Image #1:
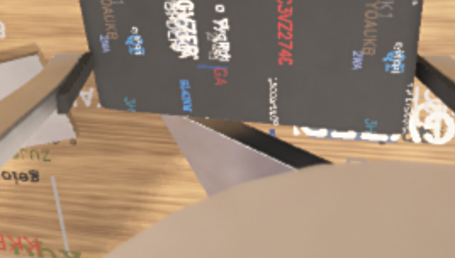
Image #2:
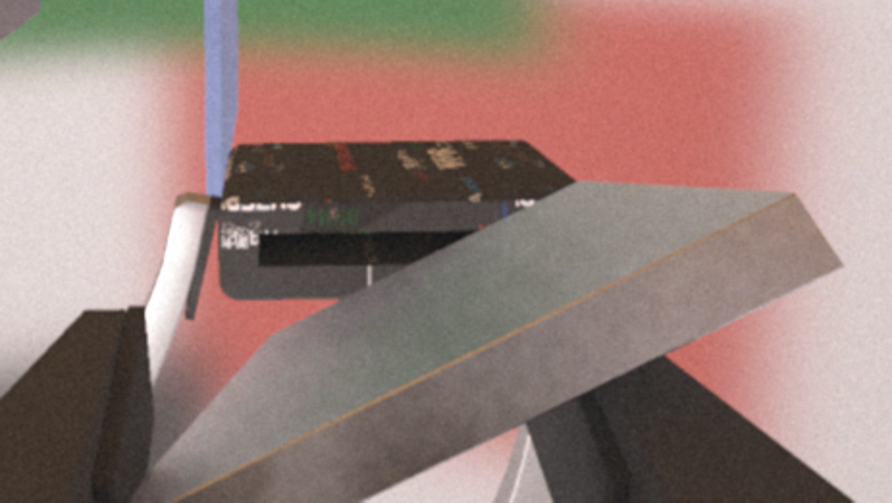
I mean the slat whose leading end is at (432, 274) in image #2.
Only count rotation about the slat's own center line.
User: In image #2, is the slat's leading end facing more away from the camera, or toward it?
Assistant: away
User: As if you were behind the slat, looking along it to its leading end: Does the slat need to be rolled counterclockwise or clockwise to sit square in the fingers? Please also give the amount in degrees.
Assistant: clockwise, 25 degrees
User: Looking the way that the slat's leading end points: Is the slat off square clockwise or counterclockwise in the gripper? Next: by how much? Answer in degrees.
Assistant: counterclockwise, 25 degrees
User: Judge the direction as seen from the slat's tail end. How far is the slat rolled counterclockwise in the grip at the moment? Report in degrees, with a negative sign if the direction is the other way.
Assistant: 25
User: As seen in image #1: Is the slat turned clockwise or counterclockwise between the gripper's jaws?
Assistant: clockwise
